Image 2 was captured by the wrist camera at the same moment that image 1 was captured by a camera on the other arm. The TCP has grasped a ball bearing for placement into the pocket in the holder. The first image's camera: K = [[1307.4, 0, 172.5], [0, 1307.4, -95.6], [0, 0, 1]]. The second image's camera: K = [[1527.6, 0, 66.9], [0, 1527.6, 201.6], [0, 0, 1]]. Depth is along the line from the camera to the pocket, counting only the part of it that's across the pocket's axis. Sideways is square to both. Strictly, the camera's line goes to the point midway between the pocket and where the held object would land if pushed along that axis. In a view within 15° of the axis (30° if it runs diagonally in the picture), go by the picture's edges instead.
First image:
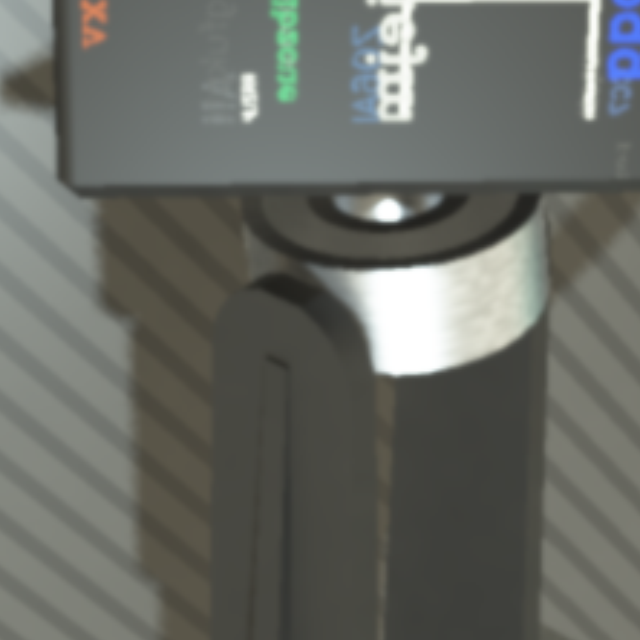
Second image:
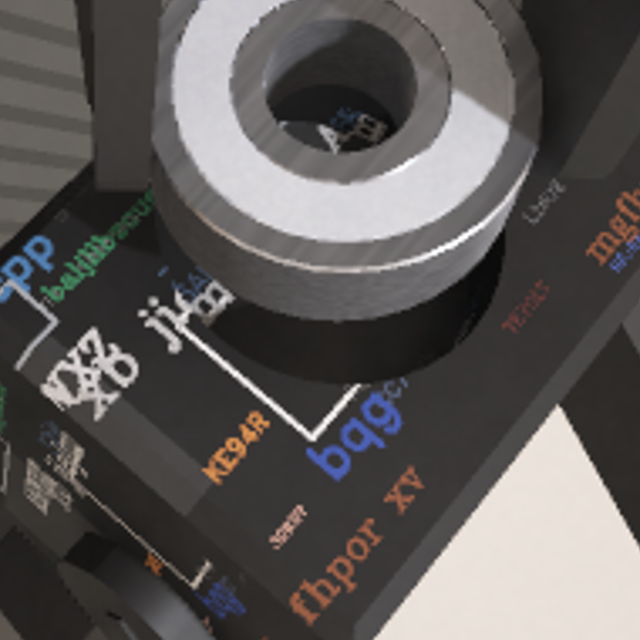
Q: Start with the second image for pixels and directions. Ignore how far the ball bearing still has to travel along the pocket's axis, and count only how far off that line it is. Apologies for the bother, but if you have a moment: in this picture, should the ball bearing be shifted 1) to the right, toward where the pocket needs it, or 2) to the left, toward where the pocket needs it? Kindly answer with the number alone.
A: 1

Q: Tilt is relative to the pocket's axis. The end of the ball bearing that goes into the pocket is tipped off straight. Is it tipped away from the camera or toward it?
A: away

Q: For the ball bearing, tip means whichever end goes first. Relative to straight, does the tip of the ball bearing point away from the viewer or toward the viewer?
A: away

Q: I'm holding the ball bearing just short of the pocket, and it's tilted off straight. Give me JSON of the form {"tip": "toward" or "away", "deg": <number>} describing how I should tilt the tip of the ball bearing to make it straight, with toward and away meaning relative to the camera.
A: {"tip": "toward", "deg": 6}

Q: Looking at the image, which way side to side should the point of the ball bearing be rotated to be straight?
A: Left

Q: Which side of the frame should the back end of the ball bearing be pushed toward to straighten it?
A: Right
